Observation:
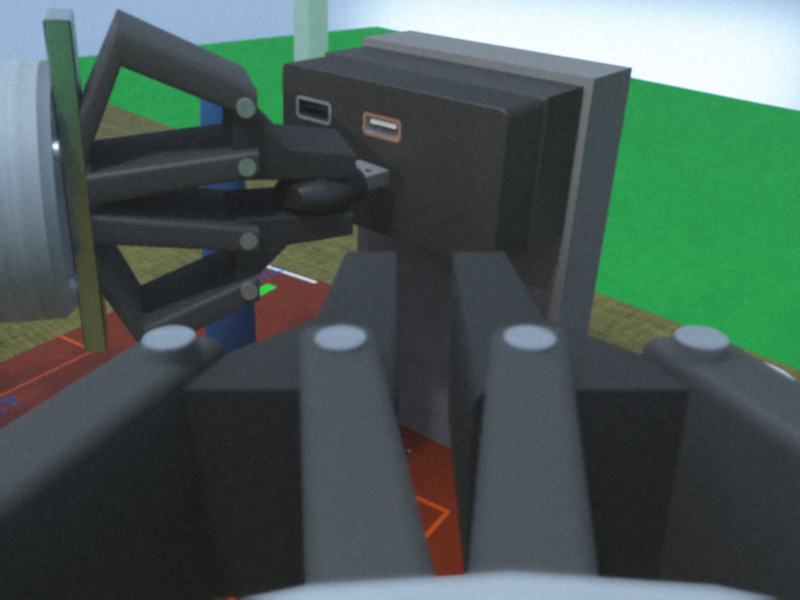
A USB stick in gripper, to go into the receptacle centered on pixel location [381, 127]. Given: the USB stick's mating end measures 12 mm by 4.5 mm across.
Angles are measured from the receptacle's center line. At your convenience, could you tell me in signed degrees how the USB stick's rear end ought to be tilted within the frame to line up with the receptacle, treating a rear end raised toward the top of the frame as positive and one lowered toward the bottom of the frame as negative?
-2°
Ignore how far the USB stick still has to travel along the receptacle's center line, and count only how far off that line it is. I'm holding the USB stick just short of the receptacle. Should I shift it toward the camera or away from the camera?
I should shift it toward the camera.
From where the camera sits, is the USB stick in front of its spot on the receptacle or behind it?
behind
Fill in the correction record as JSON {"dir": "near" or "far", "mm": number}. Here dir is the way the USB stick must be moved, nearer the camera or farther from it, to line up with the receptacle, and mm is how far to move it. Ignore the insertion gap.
{"dir": "near", "mm": 4}
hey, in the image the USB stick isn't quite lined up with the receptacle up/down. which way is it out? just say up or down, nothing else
down
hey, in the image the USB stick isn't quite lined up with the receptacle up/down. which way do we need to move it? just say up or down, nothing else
up
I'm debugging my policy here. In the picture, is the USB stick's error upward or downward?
Downward
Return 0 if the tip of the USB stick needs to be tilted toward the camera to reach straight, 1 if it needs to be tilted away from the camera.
1
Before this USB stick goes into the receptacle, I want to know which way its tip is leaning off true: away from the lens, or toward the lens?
Toward the lens
